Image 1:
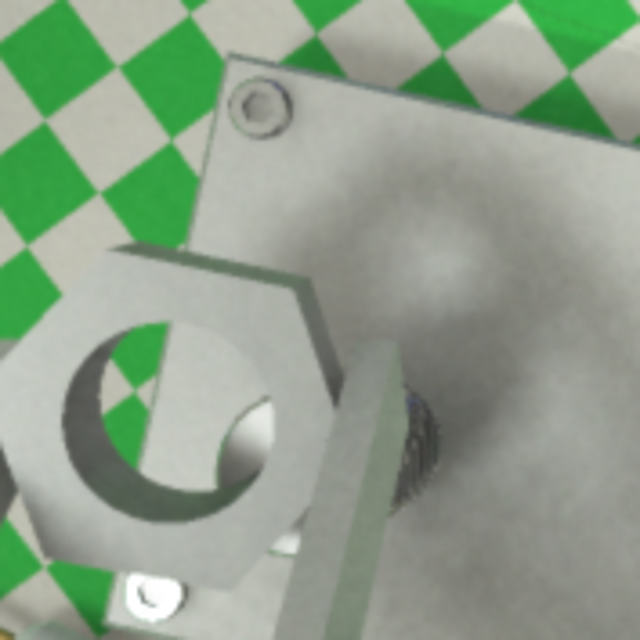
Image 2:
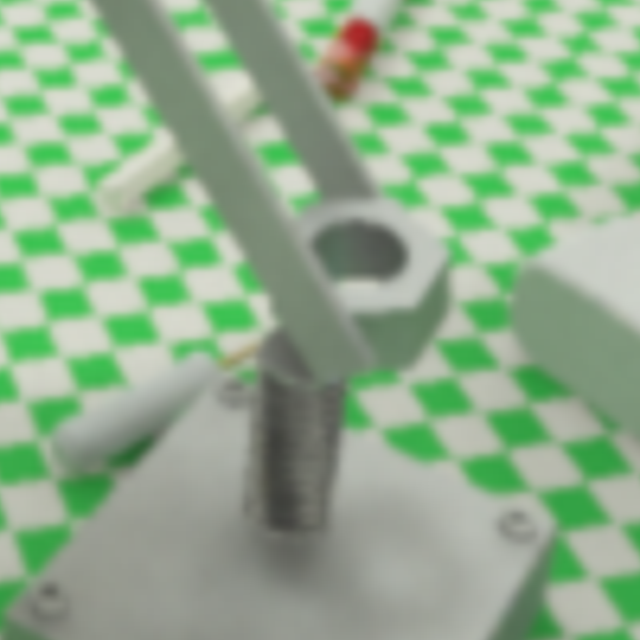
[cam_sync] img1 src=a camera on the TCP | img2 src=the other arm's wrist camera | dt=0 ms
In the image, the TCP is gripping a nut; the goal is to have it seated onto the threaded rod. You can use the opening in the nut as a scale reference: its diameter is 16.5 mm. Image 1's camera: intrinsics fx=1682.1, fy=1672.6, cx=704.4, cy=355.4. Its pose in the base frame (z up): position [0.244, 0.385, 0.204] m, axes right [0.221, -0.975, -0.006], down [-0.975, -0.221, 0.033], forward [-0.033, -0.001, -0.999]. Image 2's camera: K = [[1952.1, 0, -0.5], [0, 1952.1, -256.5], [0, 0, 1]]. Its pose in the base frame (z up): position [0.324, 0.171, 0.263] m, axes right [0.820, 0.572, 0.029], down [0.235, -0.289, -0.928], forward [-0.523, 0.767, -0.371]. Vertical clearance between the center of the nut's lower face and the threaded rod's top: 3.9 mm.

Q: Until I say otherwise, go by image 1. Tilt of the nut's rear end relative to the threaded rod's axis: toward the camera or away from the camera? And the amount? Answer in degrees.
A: toward, 6 deg

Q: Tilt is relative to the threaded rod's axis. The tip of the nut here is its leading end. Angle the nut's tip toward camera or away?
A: toward

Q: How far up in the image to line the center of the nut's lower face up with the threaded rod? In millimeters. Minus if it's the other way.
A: -9.1

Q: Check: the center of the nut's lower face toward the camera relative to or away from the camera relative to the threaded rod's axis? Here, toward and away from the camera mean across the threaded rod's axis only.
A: away

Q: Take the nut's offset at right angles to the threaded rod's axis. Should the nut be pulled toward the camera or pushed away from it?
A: pulled

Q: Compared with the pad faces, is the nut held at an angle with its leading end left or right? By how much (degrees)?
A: left, 7 deg

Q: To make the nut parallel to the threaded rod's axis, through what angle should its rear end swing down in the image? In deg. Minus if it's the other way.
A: -7

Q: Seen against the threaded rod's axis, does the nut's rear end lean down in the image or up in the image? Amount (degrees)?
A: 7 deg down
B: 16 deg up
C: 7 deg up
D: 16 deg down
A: A

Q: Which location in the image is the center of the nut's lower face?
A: (197, 399)

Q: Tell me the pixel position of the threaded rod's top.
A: (298, 475)

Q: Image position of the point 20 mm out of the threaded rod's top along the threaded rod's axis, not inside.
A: (235, 501)

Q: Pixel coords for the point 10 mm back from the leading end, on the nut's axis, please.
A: (176, 416)

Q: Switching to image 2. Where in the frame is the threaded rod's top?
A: (304, 351)

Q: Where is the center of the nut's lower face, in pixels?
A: (359, 315)

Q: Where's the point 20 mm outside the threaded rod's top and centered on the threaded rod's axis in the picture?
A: (315, 250)

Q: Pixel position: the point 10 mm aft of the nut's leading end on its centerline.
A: (358, 269)

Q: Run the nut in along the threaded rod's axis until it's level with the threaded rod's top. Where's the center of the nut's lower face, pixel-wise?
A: (357, 334)

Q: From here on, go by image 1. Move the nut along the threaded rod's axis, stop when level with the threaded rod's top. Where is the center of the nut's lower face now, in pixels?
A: (210, 397)

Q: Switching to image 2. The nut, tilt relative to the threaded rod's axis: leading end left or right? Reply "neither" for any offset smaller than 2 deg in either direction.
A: right

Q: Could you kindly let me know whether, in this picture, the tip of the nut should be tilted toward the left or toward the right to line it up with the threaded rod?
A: The tip should be tilted toward the left.
